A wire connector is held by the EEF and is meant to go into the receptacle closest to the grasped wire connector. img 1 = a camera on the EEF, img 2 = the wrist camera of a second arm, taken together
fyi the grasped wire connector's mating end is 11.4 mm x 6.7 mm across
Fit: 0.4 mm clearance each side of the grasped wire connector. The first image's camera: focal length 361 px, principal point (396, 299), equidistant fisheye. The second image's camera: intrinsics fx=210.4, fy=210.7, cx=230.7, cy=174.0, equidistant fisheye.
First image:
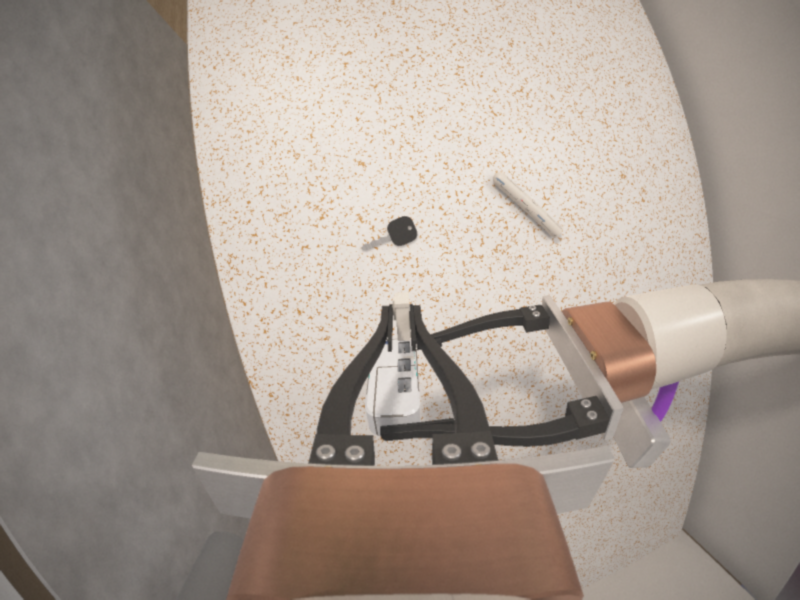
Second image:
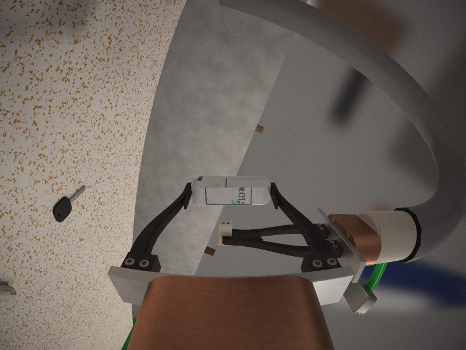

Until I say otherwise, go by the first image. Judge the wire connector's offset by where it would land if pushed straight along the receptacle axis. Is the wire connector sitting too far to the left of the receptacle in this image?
No
